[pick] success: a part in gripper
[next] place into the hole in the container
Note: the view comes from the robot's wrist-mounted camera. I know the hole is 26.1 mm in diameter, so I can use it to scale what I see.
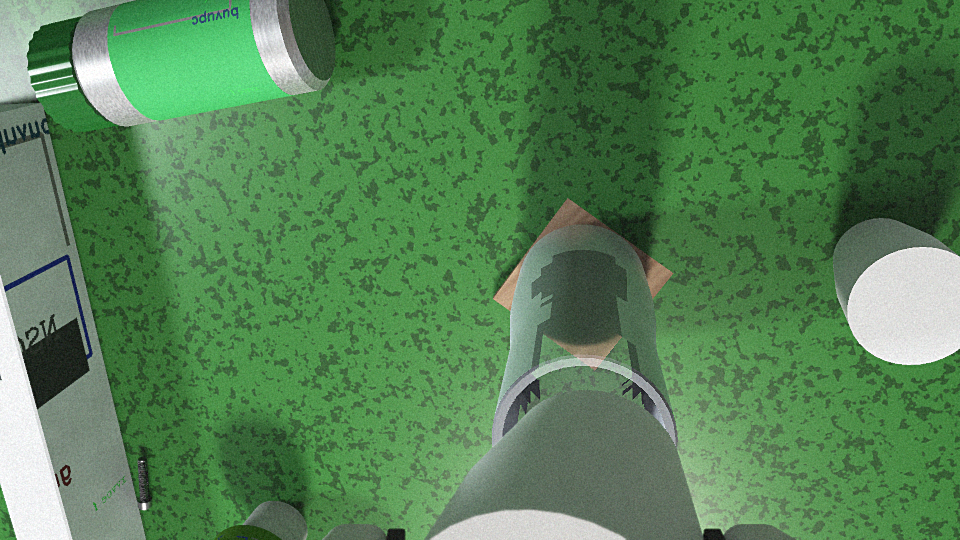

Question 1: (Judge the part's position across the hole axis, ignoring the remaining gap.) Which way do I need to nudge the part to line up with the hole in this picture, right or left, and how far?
Left, 1.1 mm

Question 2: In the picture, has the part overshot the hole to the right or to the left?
It has overshot to the right.

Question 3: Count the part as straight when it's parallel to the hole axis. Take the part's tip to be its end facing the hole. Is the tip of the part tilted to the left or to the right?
The tip is tilted to the right.

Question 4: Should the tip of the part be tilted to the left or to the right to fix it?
The tip should be tilted to the left.

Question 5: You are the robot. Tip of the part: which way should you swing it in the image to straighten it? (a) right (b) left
b

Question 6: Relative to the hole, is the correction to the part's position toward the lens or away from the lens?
Away from the lens

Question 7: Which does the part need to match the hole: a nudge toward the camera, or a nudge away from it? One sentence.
It needs a nudge away from the camera.
